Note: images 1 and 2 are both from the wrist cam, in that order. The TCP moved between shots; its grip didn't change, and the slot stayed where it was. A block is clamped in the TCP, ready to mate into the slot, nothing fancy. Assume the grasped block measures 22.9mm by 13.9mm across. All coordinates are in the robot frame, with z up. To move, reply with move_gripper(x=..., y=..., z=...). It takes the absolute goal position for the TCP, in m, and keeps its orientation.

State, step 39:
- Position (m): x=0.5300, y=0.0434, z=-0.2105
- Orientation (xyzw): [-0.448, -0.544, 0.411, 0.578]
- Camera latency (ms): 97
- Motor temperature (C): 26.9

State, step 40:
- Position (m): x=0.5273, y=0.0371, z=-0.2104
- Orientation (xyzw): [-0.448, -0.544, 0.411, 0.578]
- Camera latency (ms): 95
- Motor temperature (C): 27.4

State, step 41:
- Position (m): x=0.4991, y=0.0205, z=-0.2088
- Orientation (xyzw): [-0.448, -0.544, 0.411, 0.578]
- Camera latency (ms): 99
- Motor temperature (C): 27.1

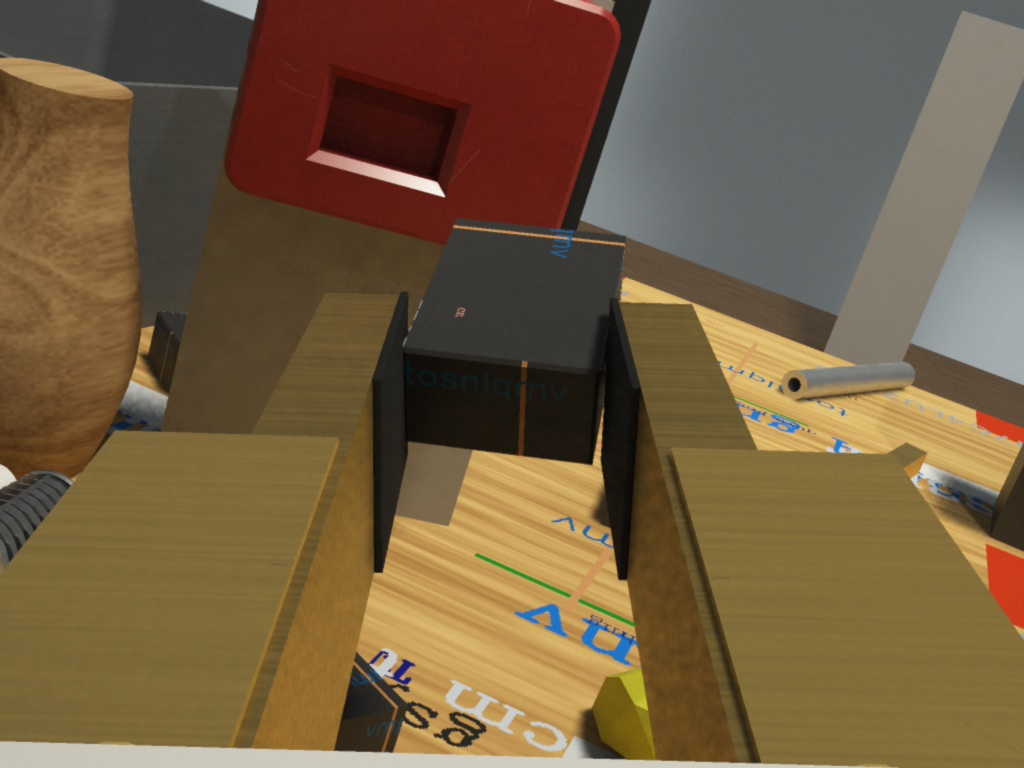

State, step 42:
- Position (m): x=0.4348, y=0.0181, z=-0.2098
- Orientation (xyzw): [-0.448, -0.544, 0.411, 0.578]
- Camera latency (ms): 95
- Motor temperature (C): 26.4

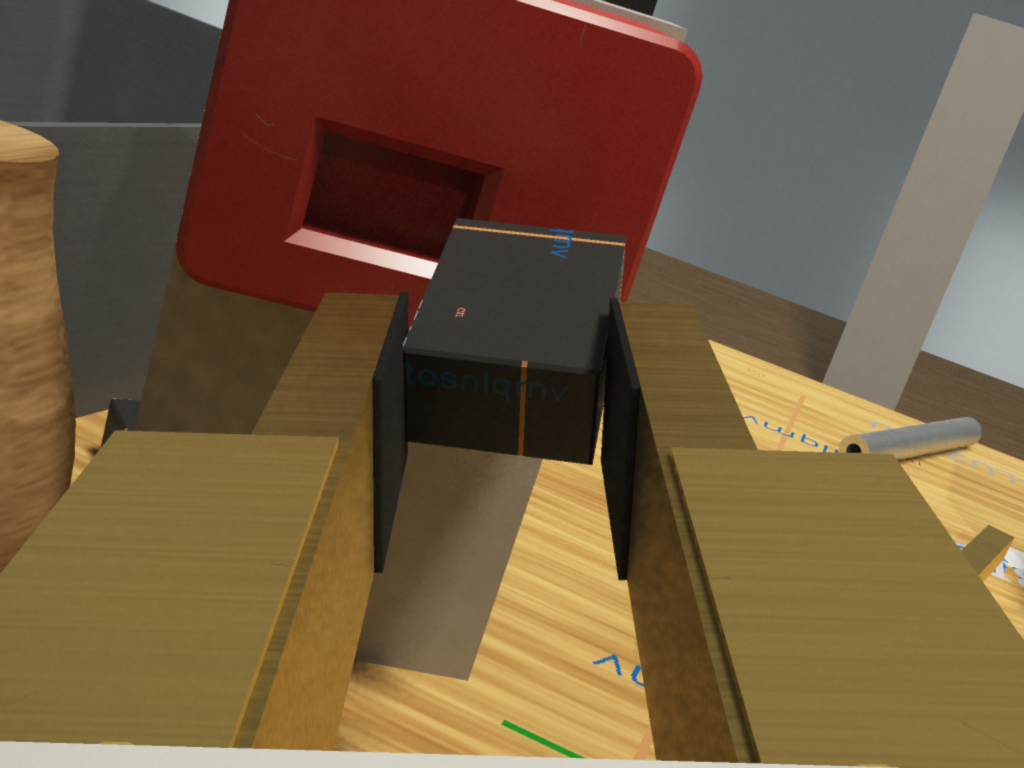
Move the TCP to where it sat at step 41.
move_gripper(x=0.4991, y=0.0205, z=-0.2088)
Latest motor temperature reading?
26.4 C
